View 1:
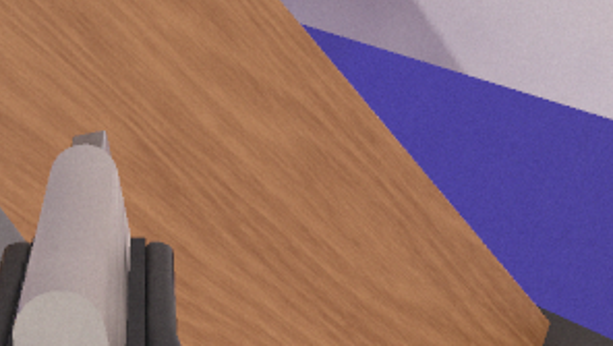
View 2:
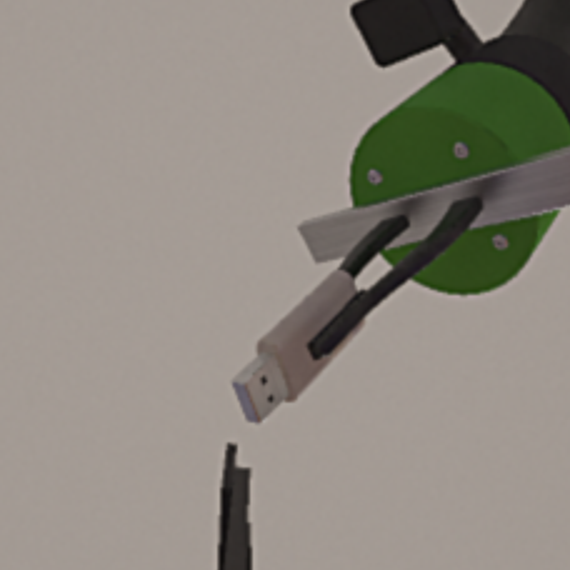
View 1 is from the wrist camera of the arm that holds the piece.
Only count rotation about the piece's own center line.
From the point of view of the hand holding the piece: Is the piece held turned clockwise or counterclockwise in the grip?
Counterclockwise
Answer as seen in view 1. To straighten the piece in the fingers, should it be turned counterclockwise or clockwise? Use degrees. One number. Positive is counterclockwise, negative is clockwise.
-11
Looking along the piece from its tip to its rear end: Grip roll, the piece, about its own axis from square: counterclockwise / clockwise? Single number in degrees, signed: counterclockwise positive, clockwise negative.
-11
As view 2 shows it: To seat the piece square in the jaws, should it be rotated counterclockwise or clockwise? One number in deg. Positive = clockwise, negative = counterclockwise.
-11
